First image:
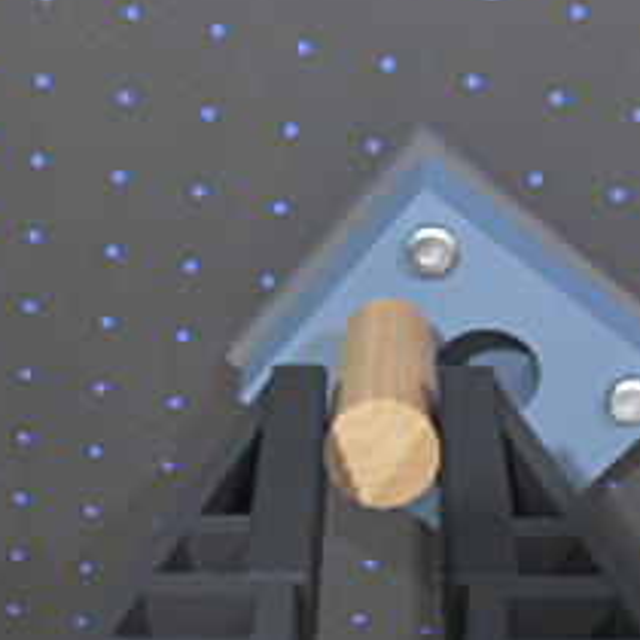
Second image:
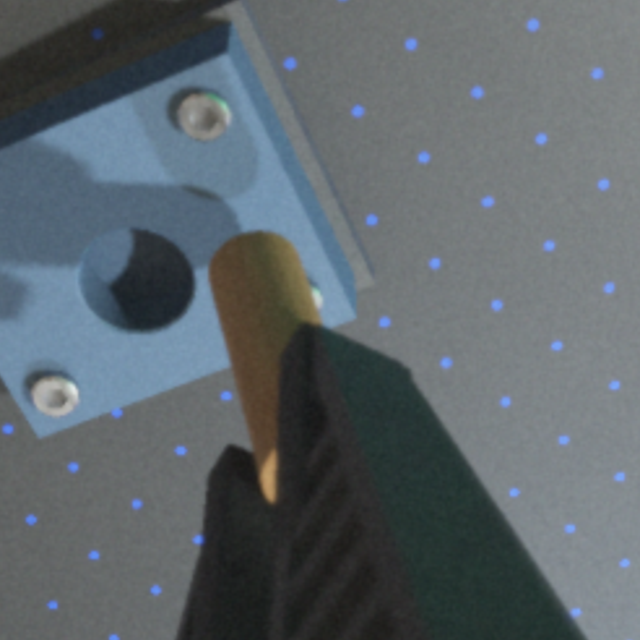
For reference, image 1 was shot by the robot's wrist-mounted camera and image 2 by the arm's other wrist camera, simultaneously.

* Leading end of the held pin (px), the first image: (386,343)
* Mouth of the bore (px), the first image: (484,379)
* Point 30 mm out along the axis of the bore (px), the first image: (498,518)
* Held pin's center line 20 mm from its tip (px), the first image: (384,397)
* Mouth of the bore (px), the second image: (135,282)
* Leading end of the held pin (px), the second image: (254,270)
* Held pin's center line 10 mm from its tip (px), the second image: (269,319)
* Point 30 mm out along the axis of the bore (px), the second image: (109,415)
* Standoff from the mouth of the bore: 9 mm
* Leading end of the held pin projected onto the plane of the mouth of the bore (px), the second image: (257,235)
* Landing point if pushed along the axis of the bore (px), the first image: (386,307)

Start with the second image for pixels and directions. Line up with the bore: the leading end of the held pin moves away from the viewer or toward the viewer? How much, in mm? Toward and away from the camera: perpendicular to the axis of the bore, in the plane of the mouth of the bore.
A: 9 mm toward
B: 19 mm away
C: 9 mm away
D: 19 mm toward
C

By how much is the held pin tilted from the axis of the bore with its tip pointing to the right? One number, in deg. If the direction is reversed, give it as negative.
-12

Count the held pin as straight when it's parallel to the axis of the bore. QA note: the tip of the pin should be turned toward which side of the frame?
Right

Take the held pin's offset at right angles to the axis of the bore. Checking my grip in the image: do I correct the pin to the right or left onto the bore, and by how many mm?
Left, 14 mm

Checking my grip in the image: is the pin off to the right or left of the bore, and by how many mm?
Right, 14 mm

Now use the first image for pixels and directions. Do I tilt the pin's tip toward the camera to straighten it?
Yes.

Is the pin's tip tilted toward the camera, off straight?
No.
